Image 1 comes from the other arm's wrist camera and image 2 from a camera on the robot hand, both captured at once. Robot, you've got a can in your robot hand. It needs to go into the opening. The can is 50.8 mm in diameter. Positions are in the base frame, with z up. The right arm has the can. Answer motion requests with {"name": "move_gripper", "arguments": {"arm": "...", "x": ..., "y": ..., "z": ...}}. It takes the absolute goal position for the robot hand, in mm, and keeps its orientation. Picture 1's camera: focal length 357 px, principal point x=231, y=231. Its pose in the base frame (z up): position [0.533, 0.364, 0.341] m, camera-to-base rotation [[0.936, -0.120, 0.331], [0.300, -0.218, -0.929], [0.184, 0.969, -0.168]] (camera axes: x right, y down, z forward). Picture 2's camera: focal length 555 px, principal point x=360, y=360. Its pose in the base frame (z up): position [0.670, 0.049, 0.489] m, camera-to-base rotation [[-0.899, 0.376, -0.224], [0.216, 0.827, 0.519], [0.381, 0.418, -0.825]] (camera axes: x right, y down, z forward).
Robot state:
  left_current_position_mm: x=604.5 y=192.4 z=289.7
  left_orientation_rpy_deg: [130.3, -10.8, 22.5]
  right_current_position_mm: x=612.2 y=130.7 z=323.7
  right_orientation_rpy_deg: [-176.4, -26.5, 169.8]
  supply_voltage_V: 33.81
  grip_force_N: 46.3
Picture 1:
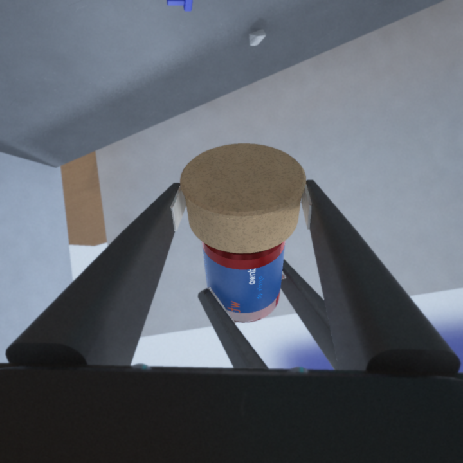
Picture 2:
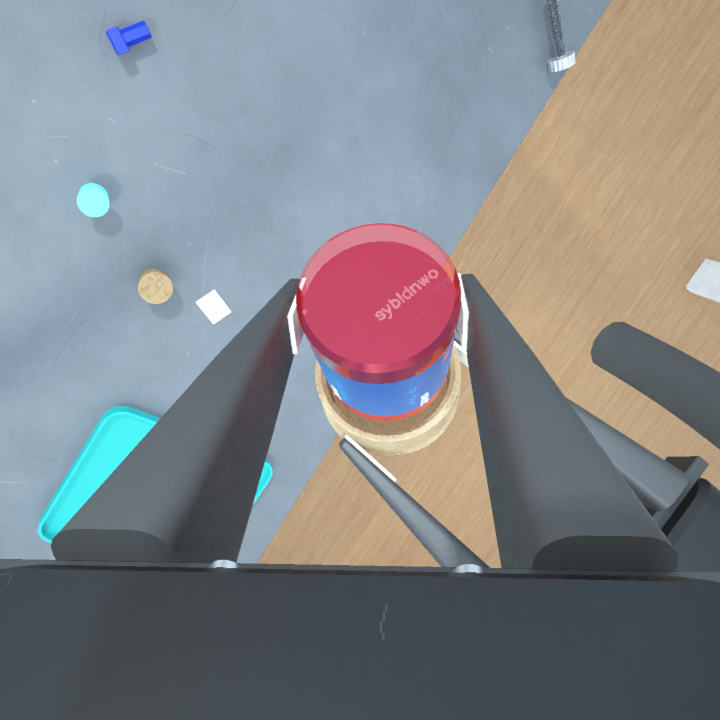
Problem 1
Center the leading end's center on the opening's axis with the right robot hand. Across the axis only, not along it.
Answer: {"name": "move_gripper", "arguments": {"arm": "right", "x": 612.2, "y": 130.7, "z": 323.7}}
